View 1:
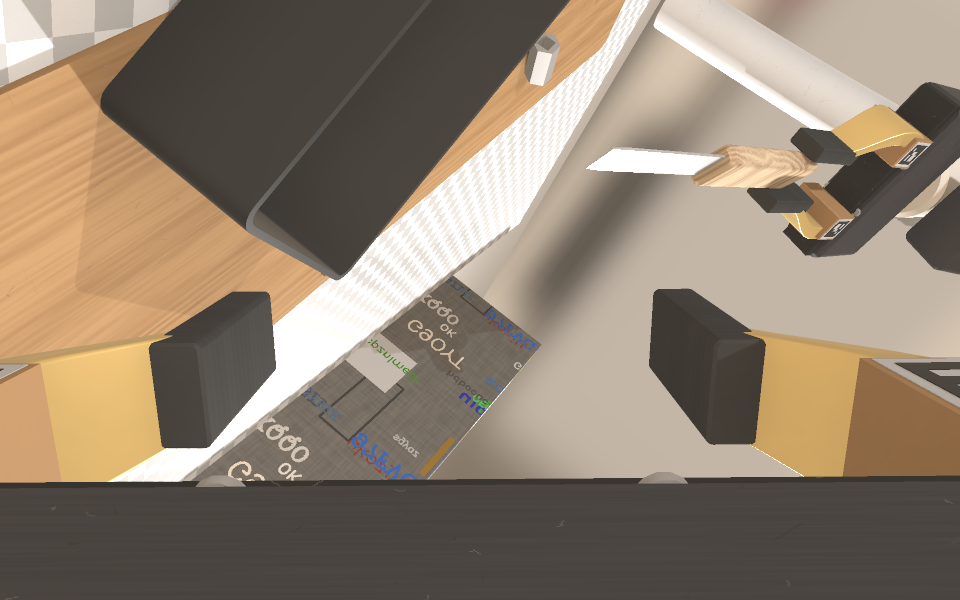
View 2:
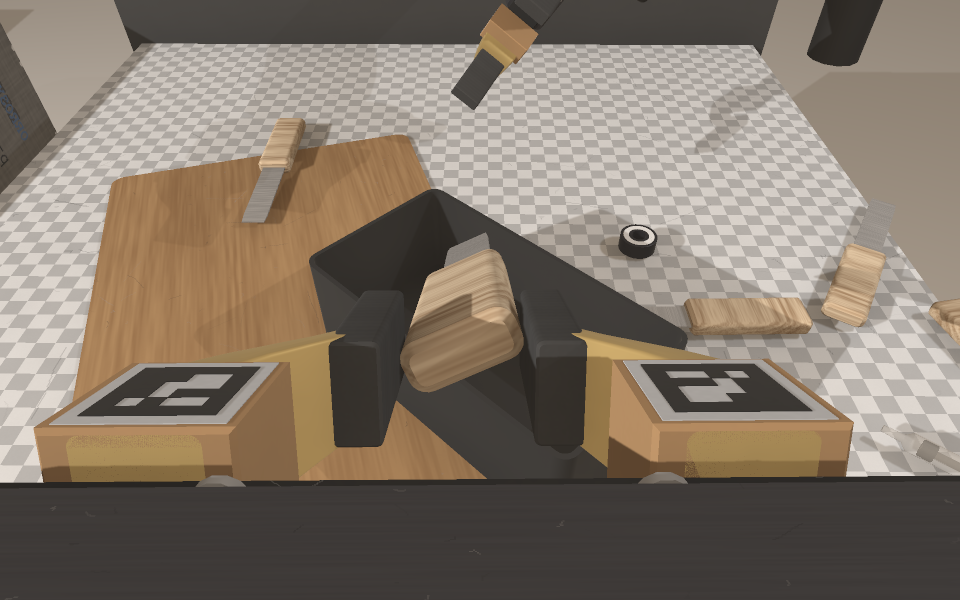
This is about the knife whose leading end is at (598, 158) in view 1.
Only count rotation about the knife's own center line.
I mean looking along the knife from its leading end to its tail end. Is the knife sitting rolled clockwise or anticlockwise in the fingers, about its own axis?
Clockwise

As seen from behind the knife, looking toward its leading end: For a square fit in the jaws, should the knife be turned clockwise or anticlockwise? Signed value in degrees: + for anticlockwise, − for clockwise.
-24

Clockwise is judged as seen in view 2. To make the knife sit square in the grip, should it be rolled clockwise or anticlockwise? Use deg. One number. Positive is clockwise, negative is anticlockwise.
24
